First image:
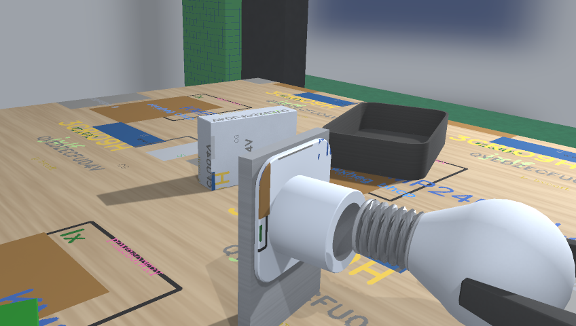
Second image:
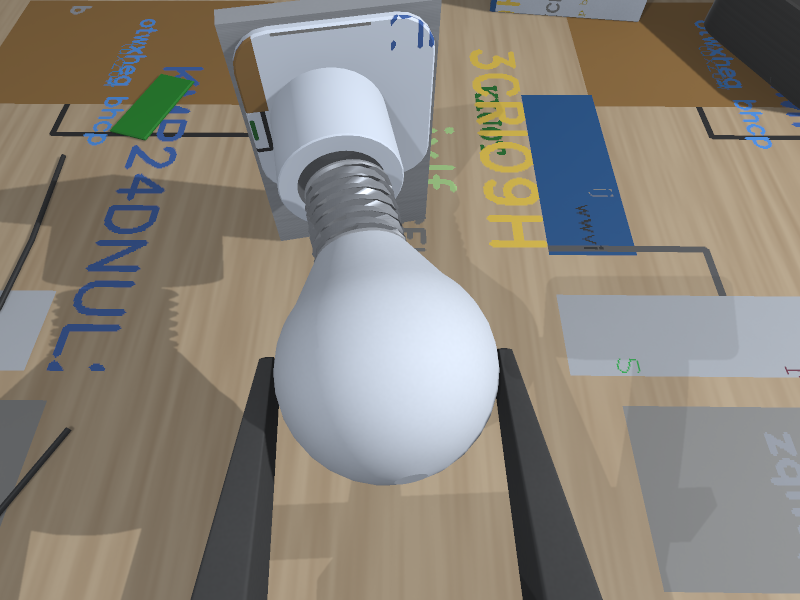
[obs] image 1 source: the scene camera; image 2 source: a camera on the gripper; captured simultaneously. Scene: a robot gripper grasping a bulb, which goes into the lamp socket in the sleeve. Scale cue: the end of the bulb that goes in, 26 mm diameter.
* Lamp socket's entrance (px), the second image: (342, 185)

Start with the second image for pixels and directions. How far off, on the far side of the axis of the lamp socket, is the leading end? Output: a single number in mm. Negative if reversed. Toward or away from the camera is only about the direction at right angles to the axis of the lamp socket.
-4.8
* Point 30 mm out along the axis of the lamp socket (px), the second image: (357, 264)
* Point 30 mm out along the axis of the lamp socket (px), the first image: (410, 251)
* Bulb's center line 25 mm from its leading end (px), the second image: (362, 259)
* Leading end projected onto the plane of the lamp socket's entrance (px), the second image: (343, 173)
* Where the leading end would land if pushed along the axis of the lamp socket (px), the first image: (349, 221)

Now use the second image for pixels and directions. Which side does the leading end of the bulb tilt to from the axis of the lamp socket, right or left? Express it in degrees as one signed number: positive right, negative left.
-1
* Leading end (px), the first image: (363, 225)
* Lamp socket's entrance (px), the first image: (347, 231)
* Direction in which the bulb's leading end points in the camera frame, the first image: [-0.83, -0.21, 0.51]
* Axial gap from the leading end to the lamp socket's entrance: 7.0 mm
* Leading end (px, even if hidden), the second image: (347, 190)

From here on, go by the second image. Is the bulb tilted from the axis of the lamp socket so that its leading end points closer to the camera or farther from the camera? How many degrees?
1° closer
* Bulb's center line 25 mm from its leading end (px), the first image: (417, 242)

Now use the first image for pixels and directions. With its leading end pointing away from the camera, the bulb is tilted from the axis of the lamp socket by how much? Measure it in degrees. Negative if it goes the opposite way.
-1
